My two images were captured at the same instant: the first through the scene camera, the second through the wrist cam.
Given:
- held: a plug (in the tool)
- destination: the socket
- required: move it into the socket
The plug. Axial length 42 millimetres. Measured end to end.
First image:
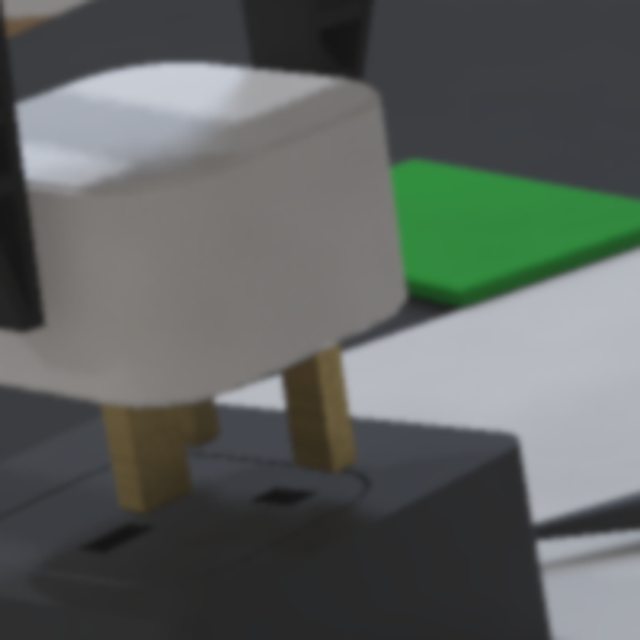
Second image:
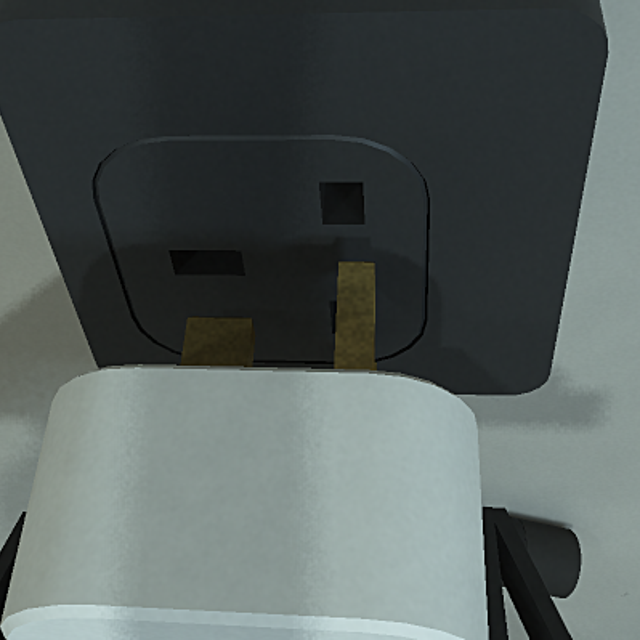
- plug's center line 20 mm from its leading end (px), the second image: [269, 479]
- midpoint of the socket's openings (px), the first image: [161, 515]
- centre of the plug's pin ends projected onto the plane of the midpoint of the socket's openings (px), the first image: [209, 516]
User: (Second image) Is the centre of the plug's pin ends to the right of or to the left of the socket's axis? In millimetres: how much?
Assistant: 2.5 mm right
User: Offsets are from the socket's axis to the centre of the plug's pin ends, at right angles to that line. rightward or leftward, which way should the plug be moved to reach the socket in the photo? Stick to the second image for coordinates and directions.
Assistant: leftward
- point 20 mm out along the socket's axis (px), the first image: [125, 350]
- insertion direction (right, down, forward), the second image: [0.08, -0.73, 0.68]
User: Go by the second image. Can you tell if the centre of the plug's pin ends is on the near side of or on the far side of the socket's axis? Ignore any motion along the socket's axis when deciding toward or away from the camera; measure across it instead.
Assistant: far side
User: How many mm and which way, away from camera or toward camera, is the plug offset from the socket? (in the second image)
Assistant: 6.2 mm away from the camera.
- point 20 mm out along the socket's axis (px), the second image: [252, 408]
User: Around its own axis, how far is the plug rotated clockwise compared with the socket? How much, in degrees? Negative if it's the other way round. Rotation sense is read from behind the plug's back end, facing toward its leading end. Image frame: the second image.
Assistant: 0
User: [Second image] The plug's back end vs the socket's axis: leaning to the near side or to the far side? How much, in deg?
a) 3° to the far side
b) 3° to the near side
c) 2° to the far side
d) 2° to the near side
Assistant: a
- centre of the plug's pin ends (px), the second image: [282, 324]
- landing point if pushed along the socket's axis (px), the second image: [285, 295]
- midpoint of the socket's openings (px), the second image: [268, 263]
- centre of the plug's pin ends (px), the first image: [202, 480]
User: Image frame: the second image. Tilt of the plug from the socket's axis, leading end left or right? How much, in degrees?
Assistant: 1° left
